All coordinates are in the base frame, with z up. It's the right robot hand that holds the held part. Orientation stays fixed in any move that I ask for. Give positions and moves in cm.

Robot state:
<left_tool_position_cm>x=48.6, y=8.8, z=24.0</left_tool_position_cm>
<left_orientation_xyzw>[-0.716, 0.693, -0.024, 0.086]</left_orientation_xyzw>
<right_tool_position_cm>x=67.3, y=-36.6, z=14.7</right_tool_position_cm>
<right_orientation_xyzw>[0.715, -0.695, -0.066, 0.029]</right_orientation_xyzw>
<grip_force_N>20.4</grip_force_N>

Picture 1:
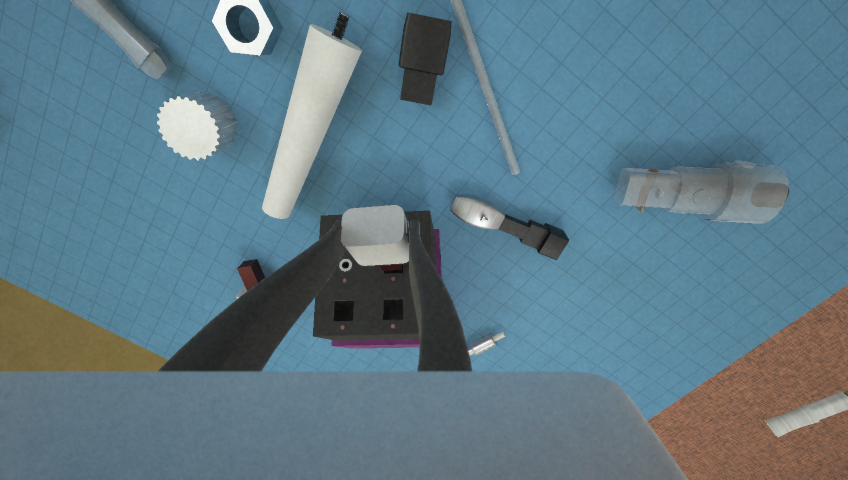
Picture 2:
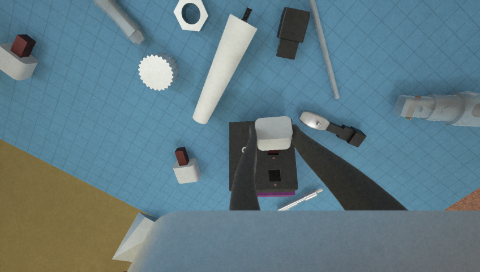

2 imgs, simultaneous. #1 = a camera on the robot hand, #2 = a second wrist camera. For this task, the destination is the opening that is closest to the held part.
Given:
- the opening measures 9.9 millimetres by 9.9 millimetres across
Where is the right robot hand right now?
x=67.3, y=-36.6, z=14.7

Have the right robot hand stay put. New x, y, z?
x=67.3, y=-36.6, z=14.7

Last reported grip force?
20.4 N
